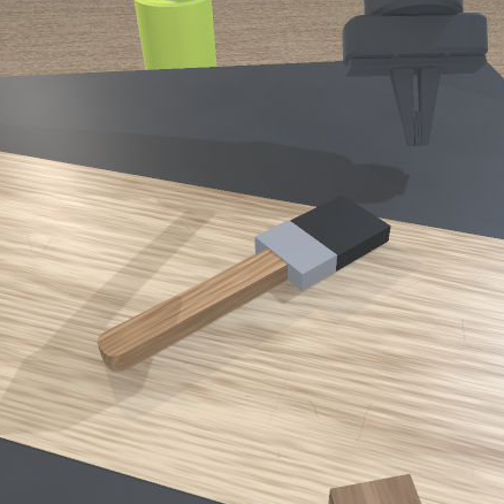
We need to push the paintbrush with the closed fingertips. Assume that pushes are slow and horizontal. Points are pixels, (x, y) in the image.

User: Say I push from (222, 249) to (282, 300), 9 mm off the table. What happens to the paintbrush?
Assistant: It slides, and turns counterclockwise by about 30° (seen from above).
